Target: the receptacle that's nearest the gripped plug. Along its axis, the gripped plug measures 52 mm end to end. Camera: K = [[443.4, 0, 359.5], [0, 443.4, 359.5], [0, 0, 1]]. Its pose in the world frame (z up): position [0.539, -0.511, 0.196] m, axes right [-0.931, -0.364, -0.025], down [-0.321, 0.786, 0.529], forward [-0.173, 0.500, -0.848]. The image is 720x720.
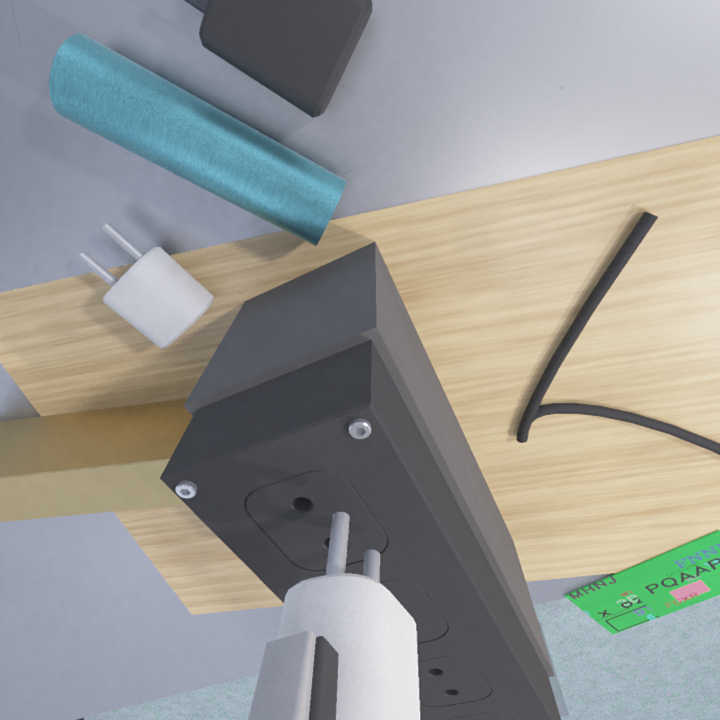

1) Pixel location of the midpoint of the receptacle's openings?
(318, 525)
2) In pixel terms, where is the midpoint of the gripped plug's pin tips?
(357, 534)
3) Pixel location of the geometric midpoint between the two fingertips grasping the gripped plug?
(351, 706)
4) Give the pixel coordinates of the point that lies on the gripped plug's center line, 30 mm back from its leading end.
(349, 662)
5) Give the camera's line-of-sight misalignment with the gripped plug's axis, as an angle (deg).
59 degrees
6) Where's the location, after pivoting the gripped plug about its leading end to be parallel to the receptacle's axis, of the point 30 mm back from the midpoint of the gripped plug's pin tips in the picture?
(353, 657)
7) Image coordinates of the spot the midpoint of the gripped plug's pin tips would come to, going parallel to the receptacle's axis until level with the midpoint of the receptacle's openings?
(358, 513)
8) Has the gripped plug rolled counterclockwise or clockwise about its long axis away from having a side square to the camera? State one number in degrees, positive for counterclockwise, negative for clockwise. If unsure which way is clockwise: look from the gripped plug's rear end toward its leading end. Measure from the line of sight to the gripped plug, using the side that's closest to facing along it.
28
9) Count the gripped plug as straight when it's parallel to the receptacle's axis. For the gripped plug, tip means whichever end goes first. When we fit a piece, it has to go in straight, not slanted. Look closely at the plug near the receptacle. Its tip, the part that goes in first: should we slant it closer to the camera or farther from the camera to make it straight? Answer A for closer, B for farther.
B
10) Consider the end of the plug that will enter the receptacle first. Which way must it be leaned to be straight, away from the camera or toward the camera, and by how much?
Away from the camera, 5°
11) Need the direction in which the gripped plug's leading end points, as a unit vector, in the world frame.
[0.01, -0.09, -1.00]
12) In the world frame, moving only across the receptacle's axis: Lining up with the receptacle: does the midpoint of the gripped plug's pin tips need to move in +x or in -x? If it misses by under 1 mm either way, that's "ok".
+x
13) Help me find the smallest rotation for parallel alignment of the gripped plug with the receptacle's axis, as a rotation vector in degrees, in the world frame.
[5, 0, 0]
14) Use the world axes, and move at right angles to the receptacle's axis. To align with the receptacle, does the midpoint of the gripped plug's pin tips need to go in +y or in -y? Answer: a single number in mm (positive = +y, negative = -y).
9
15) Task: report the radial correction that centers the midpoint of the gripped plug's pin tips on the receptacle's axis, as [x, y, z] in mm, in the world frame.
[8.7, 9.3, 0.0]
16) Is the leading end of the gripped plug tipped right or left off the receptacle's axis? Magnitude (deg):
Right, 1 degree
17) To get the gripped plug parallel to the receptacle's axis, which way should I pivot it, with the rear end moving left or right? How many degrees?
Right, 1 degree
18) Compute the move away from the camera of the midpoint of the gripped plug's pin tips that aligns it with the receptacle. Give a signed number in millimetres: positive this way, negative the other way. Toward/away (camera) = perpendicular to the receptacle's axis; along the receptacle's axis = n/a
6
